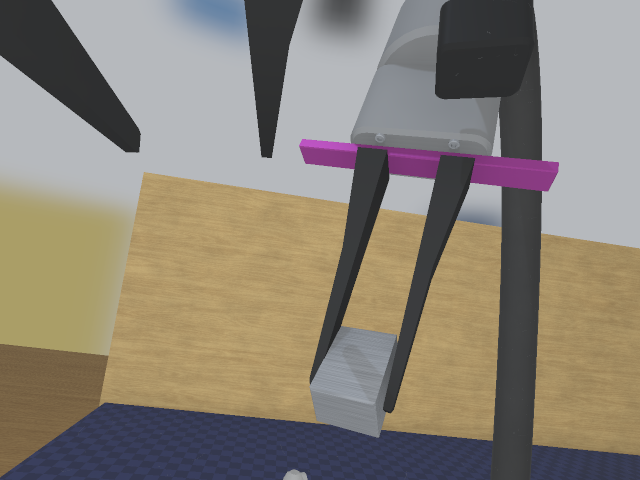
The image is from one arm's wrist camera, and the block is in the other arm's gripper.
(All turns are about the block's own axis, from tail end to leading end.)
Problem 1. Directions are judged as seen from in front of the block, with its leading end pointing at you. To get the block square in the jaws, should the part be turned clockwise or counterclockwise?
Clockwise
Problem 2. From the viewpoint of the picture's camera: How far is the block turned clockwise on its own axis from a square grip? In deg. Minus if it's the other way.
-8
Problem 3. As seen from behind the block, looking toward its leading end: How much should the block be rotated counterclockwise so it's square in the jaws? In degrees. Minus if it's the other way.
8
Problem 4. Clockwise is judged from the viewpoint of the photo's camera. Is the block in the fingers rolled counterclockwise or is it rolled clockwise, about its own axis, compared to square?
Counterclockwise
